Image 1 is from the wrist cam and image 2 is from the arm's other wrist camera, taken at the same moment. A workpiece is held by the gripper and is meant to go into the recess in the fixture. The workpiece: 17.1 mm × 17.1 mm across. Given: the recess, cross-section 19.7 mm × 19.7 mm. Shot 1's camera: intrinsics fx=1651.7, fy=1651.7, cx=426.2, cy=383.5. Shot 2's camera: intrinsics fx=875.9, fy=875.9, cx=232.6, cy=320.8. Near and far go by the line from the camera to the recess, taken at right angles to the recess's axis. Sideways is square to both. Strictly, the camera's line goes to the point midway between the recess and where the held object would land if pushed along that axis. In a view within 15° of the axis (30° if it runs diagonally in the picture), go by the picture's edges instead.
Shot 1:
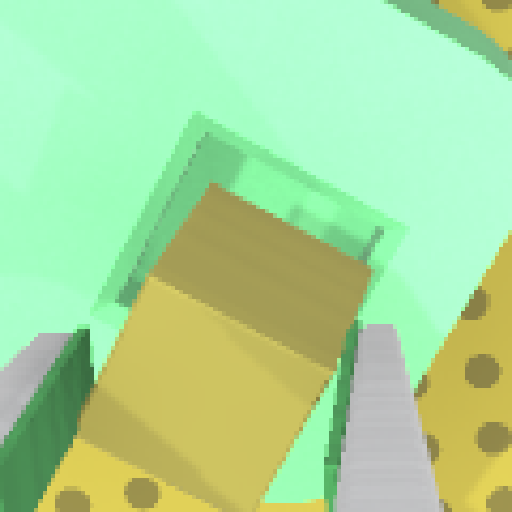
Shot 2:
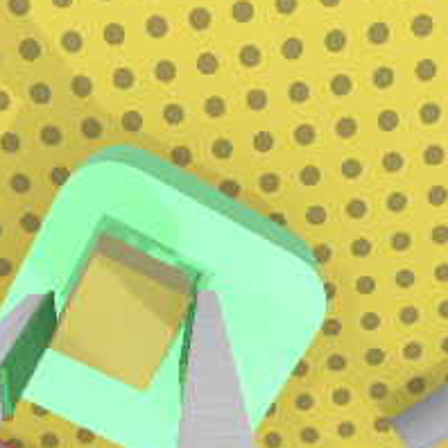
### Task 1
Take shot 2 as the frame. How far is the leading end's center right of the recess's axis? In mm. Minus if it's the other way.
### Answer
-1.6
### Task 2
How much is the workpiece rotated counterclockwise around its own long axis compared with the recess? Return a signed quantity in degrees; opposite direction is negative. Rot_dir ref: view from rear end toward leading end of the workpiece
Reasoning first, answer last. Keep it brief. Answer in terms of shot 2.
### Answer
Across its leading end, its midline runs from [79, 272] to [164, 313]
Matched to the recess, that would run from [80, 271] to [164, 314]
So it's rolled about 1° counterclockwise
Answer: 1
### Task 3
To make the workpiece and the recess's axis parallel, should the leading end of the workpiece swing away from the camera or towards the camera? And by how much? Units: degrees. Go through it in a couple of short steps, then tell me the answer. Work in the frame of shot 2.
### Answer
Leading end at [122, 293]
20 mm back along its center line: [121, 319]
If it were straight, that would be at [107, 333]
The difference has a component of 16.4 px towards the camera
At about 5.79 px/mm, that's 16.4 / 5.79 = 2.8 mm
Its rear end leans asin(2.8 / 20) = 8° that way, so its leading end points away from the camera
Answer: 8° towards
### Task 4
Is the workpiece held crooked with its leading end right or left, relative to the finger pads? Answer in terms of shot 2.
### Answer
Left
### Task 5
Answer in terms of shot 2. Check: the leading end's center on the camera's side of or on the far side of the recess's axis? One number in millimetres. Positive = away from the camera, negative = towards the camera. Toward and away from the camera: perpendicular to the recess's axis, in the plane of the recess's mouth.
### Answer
-1.0
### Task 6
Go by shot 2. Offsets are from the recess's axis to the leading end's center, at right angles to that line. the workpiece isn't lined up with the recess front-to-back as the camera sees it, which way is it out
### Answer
forward, toward the camera
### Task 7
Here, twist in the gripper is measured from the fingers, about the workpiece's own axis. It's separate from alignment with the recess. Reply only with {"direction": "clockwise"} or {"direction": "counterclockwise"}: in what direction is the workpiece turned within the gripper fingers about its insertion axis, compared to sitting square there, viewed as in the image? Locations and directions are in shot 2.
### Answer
{"direction": "clockwise"}
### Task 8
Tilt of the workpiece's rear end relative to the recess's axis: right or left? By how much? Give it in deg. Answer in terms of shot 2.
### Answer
4° right
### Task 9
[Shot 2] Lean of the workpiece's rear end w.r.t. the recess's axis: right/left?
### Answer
Right
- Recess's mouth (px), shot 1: [247, 271]
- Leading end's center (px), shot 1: [255, 296]
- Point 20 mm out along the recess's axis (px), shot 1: [222, 338]
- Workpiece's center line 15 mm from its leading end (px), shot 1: [220, 364]
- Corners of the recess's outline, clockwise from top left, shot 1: [202, 135], [385, 234], [289, 400], [112, 308]
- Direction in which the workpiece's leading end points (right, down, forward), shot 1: [0.12, -0.45, 0.89]
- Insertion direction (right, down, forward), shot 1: [0.01, -0.35, 0.94]
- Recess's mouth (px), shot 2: [131, 295]
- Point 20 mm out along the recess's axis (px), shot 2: [117, 334]
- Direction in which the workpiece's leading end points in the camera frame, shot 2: [-0.11, -0.24, 0.96]
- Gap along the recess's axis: 3.3 mm
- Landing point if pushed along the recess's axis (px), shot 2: [125, 287]
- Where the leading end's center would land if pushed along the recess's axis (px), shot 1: [259, 286]
